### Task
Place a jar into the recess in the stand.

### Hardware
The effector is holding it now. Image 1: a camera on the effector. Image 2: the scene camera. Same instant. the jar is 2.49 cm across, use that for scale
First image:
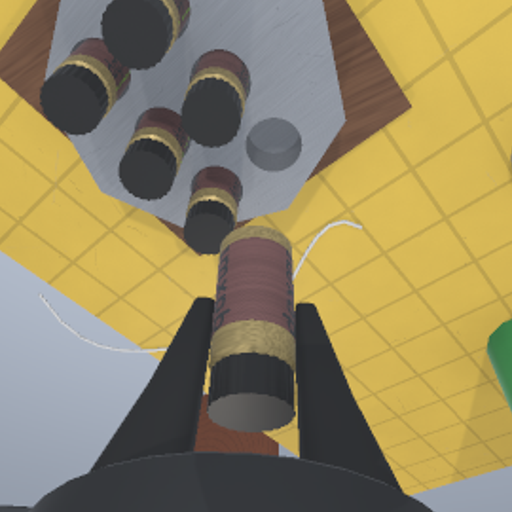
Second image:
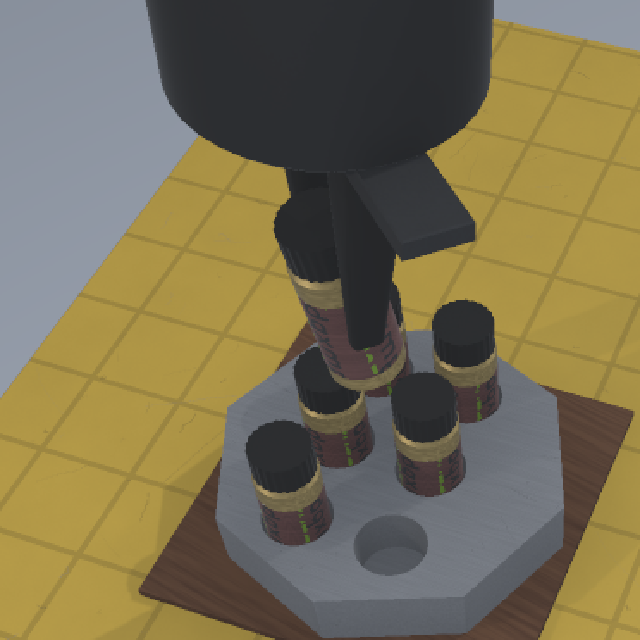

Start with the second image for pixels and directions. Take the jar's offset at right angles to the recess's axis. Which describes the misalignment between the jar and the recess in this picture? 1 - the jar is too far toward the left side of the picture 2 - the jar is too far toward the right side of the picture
2

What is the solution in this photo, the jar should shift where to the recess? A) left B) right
A

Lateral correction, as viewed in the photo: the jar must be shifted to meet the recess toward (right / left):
Left

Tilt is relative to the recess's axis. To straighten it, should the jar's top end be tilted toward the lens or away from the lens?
Away from the lens, 4 degrees.

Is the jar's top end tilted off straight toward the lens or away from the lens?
Toward the lens, 4 degrees.

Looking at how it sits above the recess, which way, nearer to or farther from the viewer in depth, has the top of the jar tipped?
Toward the viewer

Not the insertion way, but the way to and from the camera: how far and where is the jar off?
6.4 mm too far from the camera

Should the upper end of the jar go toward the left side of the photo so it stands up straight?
No

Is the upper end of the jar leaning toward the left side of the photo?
Yes

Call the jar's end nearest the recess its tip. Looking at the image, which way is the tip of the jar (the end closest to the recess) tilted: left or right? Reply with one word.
right
